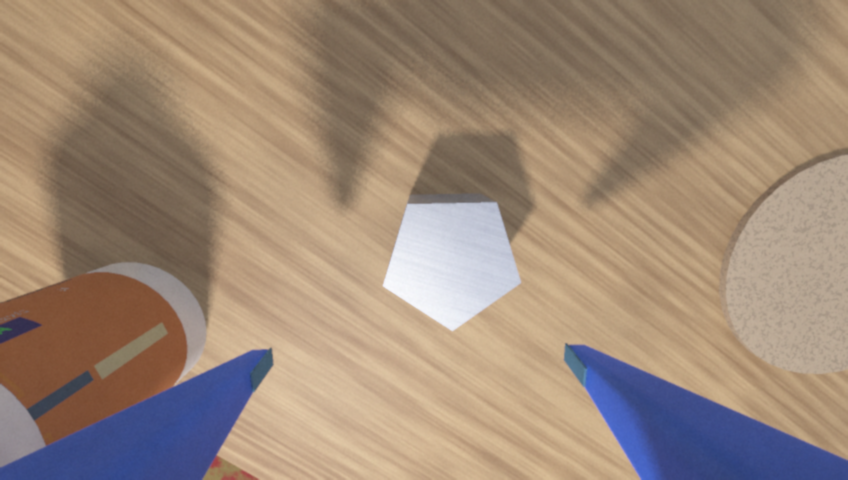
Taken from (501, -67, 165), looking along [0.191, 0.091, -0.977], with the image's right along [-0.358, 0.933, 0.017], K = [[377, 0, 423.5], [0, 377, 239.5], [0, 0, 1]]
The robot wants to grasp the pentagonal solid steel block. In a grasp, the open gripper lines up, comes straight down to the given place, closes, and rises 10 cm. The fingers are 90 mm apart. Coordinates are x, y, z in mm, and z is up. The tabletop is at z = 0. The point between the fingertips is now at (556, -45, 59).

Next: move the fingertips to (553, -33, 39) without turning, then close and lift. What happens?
The fingers miss it, and close on air.

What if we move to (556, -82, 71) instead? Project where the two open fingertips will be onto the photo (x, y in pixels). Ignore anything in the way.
(123, 336) and (460, 331)
